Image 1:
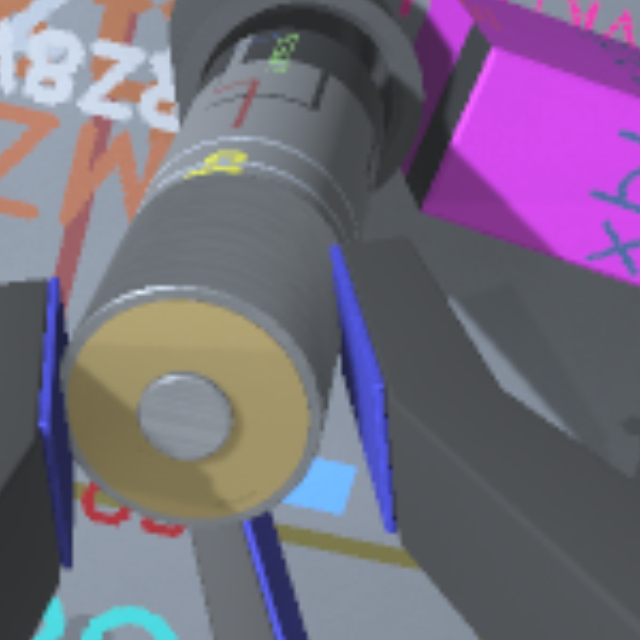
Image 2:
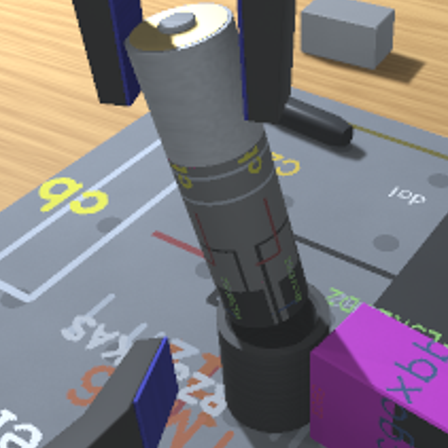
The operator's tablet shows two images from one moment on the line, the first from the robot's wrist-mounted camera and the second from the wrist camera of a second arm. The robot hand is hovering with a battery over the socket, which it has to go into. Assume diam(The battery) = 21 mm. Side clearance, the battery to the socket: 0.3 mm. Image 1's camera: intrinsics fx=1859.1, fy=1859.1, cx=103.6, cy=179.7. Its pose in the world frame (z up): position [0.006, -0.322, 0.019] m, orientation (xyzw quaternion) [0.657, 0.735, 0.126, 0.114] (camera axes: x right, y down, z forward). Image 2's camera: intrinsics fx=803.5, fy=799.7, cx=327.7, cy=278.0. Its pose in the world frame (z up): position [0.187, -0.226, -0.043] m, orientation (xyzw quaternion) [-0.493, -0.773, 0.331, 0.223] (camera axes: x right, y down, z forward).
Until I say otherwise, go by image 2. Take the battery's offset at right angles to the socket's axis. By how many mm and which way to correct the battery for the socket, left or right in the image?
1.6 mm right

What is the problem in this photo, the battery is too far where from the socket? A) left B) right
A

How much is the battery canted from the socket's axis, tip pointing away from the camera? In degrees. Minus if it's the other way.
-3

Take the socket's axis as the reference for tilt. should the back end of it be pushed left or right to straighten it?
right

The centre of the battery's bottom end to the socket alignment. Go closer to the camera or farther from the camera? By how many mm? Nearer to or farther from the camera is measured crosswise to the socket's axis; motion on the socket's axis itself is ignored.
0.4 mm closer

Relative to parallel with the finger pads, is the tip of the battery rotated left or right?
Right
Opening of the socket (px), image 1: (300, 103)
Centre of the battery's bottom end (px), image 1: (290, 118)
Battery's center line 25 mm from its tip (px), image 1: (261, 199)
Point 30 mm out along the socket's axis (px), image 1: (330, 193)
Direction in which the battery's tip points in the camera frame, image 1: [0.21, -0.35, 0.91]
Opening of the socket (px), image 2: (273, 313)
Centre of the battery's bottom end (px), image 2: (266, 298)
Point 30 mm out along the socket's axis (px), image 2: (269, 218)
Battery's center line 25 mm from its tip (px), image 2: (239, 216)
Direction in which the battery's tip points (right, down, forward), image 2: [0.19, 0.74, 0.64]
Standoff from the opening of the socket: 4.9 mm
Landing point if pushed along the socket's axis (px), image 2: (267, 312)
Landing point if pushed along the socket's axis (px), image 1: (286, 105)

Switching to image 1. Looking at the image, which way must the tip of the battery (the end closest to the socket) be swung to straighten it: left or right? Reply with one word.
left

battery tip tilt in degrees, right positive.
12
